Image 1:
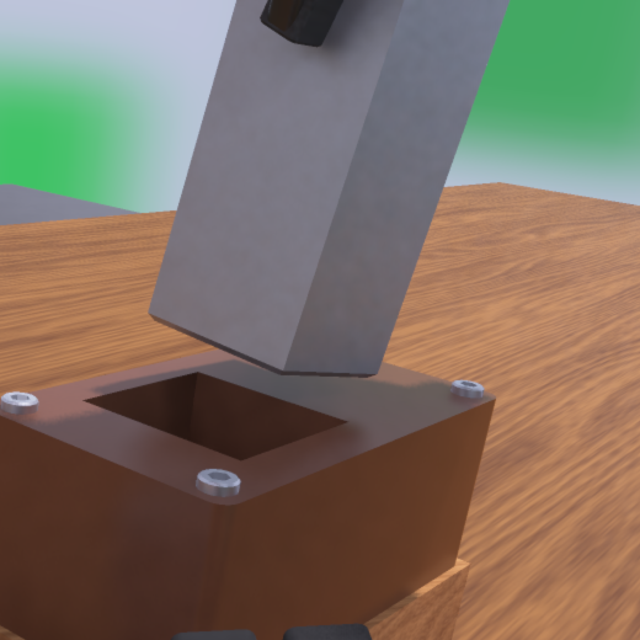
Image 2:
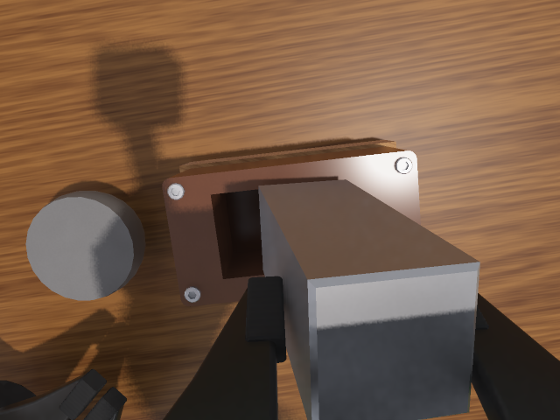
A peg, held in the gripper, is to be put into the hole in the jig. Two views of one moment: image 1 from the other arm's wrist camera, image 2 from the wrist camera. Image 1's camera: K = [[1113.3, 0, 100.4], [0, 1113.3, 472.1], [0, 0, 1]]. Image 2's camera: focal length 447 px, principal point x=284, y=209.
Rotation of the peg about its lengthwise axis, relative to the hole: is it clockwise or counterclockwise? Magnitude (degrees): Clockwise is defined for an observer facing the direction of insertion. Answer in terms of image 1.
4° clockwise
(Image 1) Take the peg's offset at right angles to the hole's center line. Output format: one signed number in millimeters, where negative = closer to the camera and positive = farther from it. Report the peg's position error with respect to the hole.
16.7
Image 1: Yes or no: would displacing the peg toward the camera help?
Yes
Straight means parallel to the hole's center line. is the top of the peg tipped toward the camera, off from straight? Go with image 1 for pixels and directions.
no
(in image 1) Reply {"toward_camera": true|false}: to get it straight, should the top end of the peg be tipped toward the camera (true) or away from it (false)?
{"toward_camera": true}
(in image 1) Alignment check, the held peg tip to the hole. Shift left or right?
Left
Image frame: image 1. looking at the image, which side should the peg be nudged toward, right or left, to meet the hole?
left
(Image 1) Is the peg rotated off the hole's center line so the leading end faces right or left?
Left
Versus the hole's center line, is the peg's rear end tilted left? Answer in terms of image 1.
No
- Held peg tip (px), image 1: x=261, y=349
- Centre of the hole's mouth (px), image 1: x=217, y=411
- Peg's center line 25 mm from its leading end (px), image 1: x=302, y=223
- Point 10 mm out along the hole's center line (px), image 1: x=224, y=359
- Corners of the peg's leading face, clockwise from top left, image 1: x=154, y=320, x=247, y=328, x=367, y=377, x=279, y=375
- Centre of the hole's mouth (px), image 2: x=260, y=232
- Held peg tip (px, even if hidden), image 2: x=303, y=224
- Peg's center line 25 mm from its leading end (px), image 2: x=318, y=245
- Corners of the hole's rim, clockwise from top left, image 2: x=210, y=194, x=299, y=184, x=308, y=269, x=222, y=279
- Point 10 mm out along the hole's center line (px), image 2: x=258, y=239
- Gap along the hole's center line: 0.0085 m
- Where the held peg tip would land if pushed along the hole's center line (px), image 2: x=302, y=219
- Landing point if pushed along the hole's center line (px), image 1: x=255, y=391
